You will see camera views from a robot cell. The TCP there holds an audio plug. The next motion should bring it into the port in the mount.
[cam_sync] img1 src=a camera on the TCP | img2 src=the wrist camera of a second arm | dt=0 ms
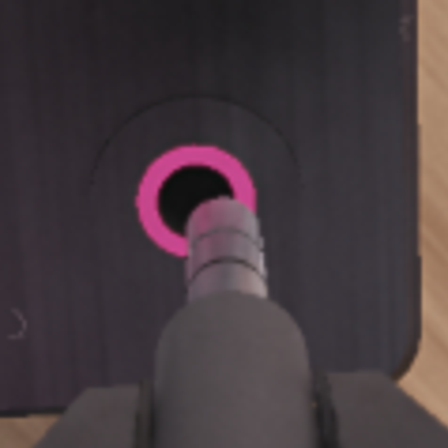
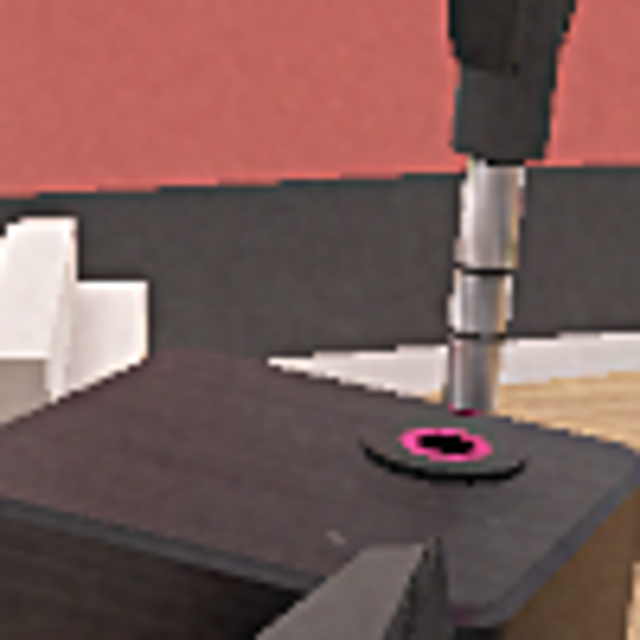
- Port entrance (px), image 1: [196, 202]
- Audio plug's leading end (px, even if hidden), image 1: [222, 229]
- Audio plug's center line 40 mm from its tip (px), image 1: [234, 417]
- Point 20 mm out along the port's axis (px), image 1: [198, 278]
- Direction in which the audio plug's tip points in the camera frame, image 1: [0.04, -0.36, 0.93]
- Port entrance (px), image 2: [445, 444]
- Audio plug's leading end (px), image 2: [468, 410]
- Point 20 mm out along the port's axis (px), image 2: [465, 275]
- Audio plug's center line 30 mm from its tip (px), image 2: [498, 152]
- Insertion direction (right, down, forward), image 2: [-0.13, 0.94, 0.32]
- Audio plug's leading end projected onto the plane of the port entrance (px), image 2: [464, 441]
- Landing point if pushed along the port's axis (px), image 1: [221, 216]

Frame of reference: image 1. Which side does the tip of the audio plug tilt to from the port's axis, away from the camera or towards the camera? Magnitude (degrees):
0 deg

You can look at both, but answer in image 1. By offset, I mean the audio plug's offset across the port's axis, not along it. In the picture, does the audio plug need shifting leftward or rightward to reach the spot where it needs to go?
It needs shifting leftward.

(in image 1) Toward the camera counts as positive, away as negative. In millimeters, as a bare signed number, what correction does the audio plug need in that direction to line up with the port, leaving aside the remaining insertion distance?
1

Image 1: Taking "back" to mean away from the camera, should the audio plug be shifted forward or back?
forward
